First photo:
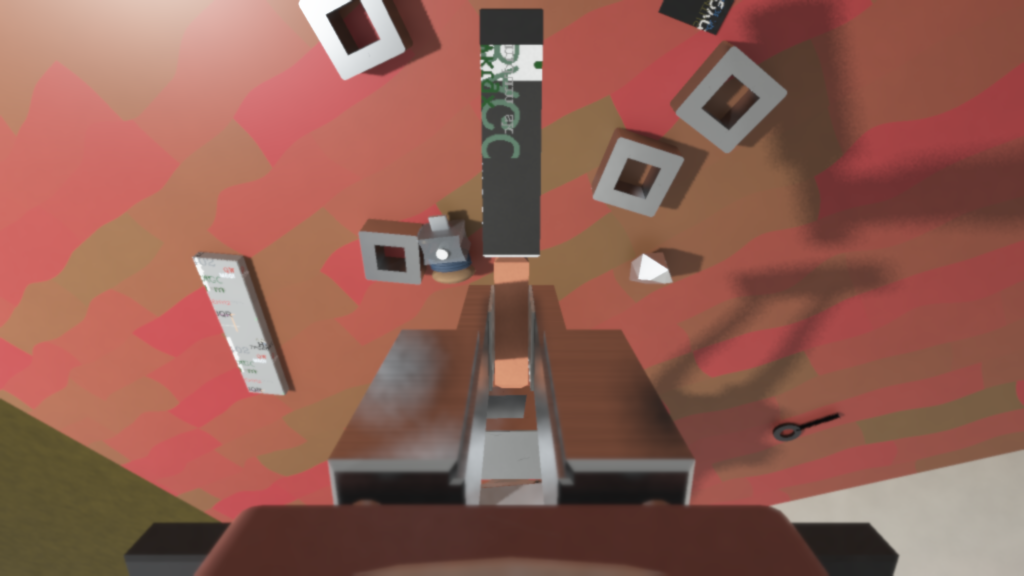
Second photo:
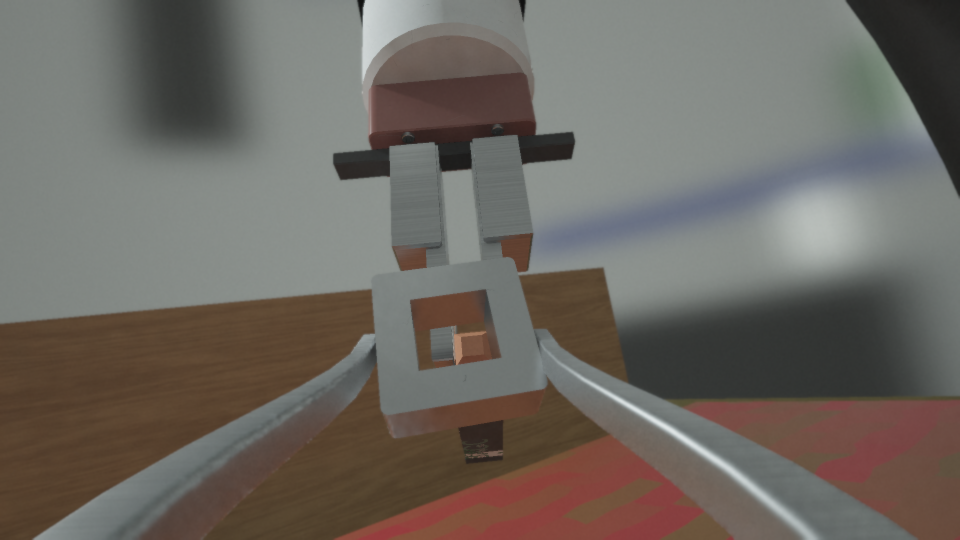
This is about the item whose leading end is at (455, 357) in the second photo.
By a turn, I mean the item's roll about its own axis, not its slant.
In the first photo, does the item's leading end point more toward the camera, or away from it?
Toward
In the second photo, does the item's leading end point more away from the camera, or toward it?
Away
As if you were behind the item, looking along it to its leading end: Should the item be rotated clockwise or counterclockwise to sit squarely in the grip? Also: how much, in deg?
7.6 degrees clockwise
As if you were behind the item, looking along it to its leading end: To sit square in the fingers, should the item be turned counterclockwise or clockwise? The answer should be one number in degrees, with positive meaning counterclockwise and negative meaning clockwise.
-7.6
